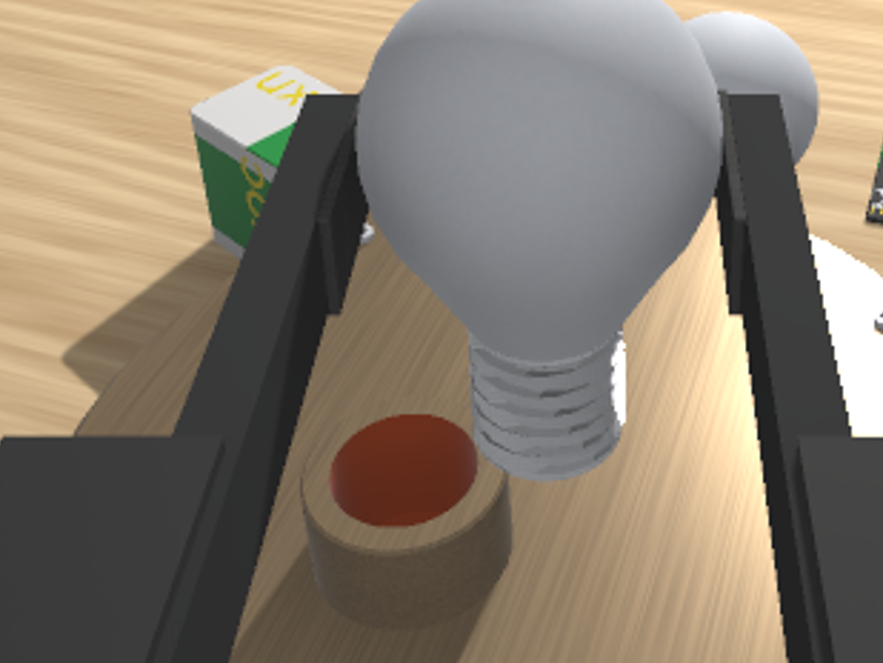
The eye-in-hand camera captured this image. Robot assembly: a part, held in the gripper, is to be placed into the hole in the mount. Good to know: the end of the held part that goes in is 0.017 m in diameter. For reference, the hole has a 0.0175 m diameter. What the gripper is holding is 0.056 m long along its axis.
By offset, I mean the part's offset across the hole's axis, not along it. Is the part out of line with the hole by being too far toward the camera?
Yes

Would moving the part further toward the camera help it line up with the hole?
No

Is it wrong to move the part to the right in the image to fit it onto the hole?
Yes
